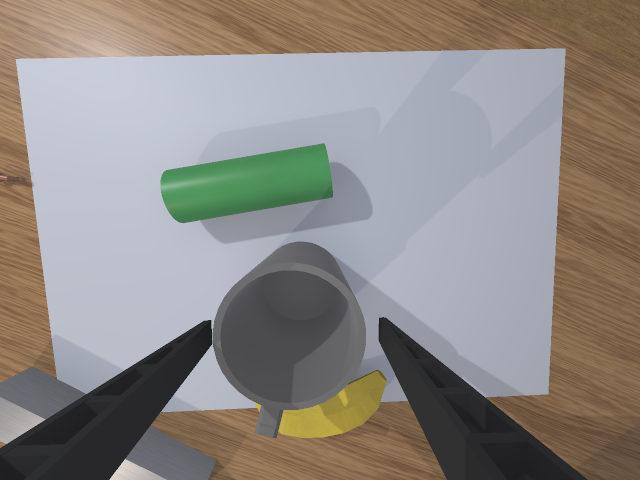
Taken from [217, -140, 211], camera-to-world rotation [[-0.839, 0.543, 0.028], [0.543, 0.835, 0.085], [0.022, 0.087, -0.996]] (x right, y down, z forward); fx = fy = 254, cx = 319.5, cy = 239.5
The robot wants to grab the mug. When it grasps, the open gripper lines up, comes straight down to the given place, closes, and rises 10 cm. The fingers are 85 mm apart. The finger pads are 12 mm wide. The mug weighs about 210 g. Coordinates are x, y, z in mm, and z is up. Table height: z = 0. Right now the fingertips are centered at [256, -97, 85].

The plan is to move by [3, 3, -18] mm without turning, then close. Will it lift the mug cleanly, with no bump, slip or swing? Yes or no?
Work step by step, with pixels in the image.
Open fingertips: [223, 324] and [369, 321]
Their height above the table: 68 mm
Way in: clear.
The fingers overlap it by 32 mm from their tips.
Width at the pads: 68 mm
Once gripped, the pads press on it head-on.
Weight: about 210 g
Center of mass: [295, 308], 1 mm horizontally from the middle of where it's gripped
The pads can hold that.
Answer: Yes

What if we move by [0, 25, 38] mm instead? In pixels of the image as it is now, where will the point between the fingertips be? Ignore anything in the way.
[326, 430]

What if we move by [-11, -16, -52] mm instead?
[301, 271]

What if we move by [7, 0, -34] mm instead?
[290, 313]

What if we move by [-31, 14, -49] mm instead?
[348, 292]
